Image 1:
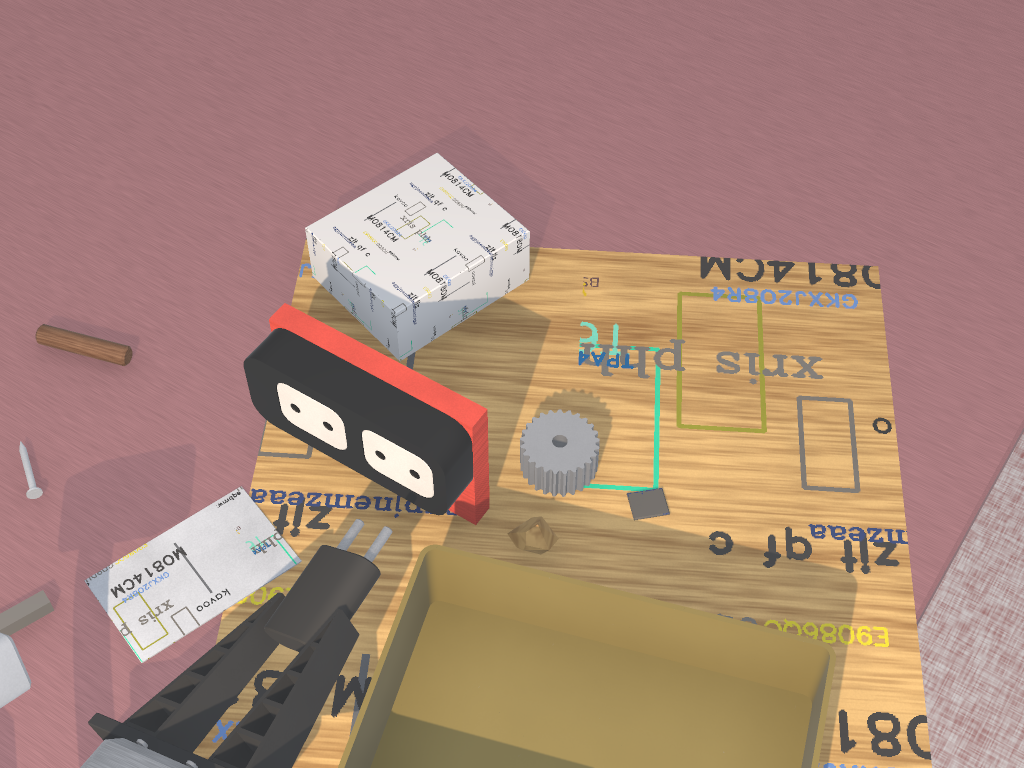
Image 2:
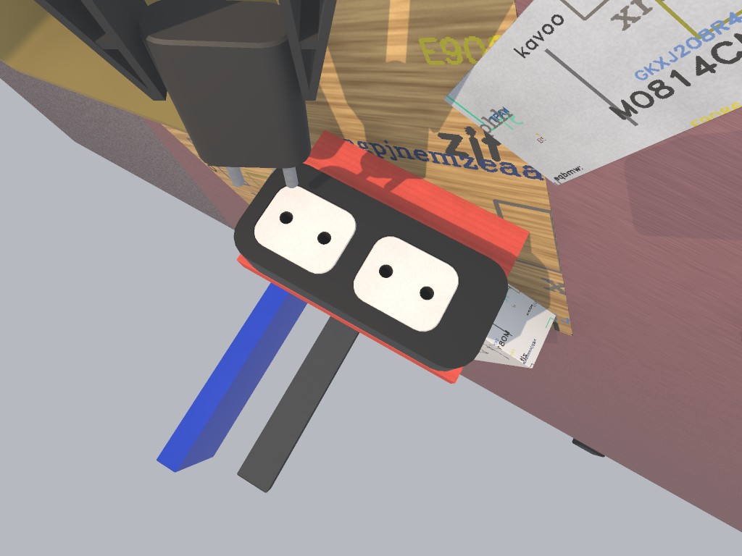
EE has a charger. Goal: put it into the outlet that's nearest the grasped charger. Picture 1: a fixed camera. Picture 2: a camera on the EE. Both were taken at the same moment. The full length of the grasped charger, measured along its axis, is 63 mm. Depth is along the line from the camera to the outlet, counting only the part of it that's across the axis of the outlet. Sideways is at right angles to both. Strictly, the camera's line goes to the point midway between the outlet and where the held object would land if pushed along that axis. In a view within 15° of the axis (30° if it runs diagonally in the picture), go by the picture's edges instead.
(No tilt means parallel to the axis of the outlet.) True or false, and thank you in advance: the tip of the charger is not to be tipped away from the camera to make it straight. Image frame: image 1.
False

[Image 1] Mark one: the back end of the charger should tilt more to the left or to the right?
left

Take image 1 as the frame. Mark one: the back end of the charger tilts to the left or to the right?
right

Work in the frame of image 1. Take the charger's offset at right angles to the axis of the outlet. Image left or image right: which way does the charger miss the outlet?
Image right

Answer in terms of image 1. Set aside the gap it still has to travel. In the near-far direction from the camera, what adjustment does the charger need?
Move it farther from the camera.

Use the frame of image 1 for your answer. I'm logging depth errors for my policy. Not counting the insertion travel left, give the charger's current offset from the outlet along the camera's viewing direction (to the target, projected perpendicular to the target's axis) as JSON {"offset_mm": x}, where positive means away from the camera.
{"offset_mm": -5.1}

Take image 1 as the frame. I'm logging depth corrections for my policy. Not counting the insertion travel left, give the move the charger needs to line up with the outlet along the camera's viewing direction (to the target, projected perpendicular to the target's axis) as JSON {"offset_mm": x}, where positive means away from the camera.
{"offset_mm": 5.1}
